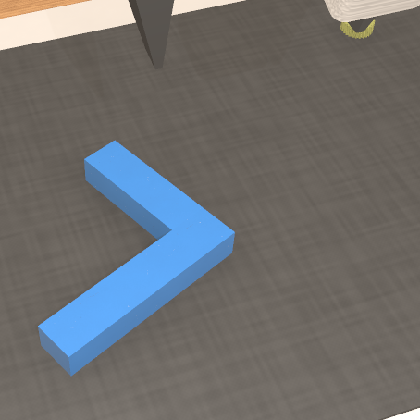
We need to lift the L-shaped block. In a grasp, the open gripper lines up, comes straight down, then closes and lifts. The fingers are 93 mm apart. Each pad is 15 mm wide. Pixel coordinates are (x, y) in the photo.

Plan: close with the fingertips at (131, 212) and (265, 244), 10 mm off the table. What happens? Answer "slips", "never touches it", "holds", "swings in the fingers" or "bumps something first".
bumps something first
